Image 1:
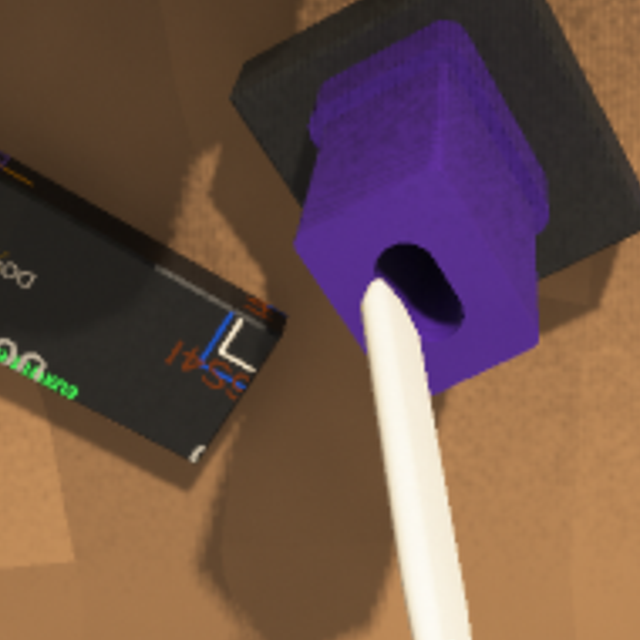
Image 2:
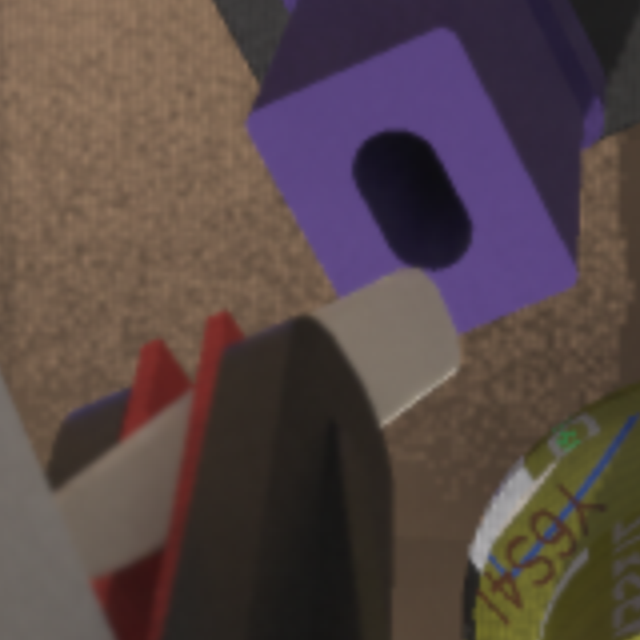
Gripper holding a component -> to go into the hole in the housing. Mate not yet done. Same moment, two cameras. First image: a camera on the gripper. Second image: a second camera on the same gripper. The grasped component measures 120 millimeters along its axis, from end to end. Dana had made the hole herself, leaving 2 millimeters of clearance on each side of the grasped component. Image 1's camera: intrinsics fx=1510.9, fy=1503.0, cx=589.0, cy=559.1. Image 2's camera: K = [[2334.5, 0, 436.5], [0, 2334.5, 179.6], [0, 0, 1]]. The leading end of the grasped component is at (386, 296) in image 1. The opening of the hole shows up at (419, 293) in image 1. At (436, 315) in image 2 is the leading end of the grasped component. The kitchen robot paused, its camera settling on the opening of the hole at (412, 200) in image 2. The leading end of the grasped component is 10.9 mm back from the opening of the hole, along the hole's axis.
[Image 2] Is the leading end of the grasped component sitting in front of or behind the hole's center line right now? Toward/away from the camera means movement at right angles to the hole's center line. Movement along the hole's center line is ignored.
behind
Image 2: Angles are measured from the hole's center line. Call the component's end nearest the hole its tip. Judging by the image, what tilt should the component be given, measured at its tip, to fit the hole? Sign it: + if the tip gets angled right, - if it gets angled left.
-11°
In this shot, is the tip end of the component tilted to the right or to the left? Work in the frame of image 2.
It's tilted to the right.
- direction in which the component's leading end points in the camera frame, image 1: [-0.19, -0.79, 0.58]
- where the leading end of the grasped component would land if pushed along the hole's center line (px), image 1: (392, 253)
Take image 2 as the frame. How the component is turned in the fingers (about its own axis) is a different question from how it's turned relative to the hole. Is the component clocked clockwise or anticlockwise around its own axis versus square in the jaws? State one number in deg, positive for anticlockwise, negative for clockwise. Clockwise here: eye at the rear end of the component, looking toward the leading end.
0
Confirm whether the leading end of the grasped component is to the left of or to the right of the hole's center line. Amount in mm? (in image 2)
3.5 mm right
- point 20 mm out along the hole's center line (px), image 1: (411, 379)
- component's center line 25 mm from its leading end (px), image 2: (357, 363)
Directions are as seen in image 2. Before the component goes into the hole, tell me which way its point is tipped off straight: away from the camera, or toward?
Away
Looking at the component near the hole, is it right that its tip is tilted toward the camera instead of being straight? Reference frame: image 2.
No
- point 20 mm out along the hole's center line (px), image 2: (390, 305)
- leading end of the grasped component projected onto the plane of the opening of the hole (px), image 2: (446, 258)
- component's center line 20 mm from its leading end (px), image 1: (408, 437)
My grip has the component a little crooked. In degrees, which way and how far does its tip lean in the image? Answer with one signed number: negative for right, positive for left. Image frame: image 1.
11°
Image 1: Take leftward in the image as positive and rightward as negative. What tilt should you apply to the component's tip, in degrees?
-11°
